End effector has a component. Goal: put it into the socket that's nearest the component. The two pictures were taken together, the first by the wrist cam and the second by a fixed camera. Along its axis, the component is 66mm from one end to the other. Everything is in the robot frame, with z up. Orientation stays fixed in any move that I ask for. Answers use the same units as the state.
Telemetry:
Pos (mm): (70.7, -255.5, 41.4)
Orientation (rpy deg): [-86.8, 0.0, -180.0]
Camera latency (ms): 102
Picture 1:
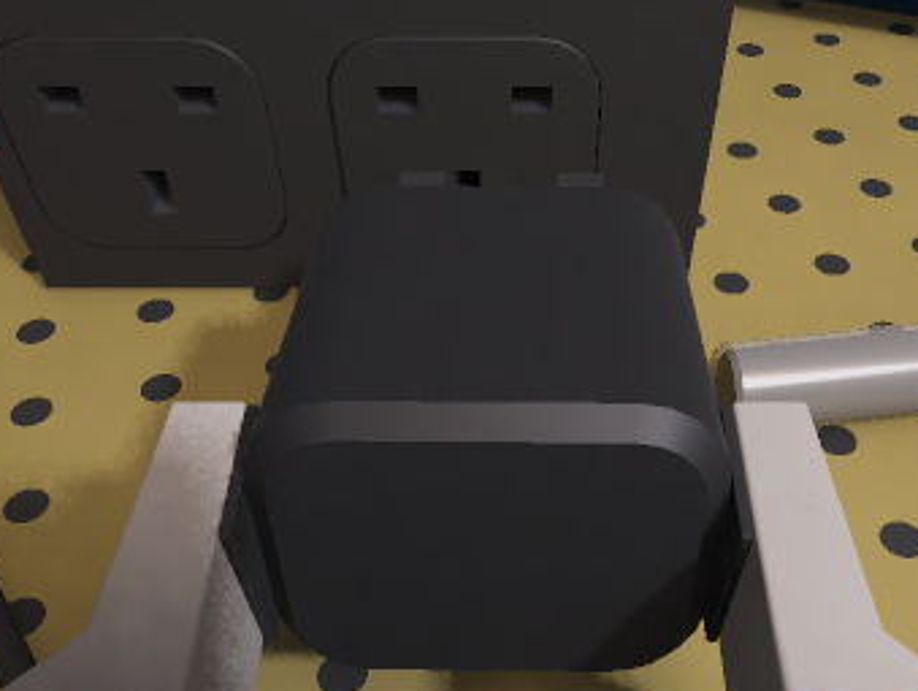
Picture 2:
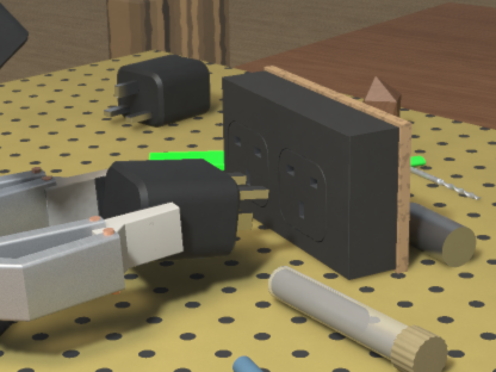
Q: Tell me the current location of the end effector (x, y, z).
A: (70.7, -255.5, 41.4)
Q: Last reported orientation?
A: [-86.8, 0.0, -180.0]
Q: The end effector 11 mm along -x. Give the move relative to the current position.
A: (-11.0, 0.0, 0.0)
